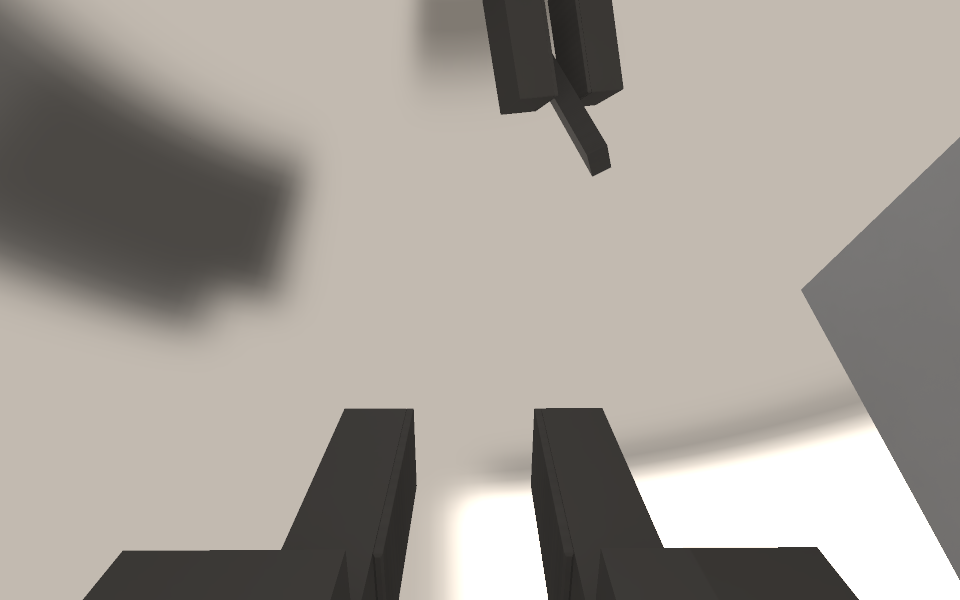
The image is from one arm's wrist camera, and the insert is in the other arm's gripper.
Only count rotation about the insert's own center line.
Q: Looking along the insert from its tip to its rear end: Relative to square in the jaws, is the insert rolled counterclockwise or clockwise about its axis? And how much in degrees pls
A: Counterclockwise, 28.9°
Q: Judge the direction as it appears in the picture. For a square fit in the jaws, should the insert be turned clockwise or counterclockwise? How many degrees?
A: Clockwise, 28.9°
